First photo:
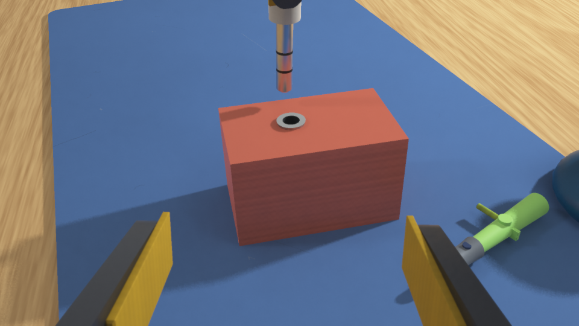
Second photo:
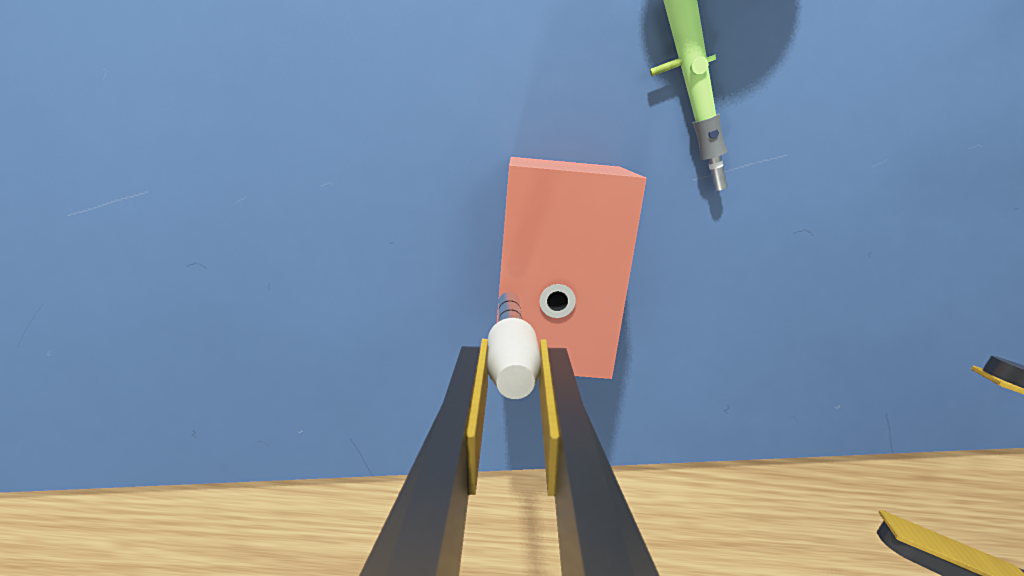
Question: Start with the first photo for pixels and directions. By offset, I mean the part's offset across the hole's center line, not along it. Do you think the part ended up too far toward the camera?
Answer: No

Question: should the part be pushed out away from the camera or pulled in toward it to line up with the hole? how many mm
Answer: pulled in toward the camera, 14.9 mm

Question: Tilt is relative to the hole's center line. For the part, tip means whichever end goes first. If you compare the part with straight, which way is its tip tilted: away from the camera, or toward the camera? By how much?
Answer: Away from the camera, 2 degrees

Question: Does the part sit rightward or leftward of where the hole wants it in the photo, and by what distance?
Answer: Leftward, 2.2 mm

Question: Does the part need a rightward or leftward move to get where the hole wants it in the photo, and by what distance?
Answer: Rightward, 2.2 mm

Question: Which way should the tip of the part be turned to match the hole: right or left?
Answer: Right
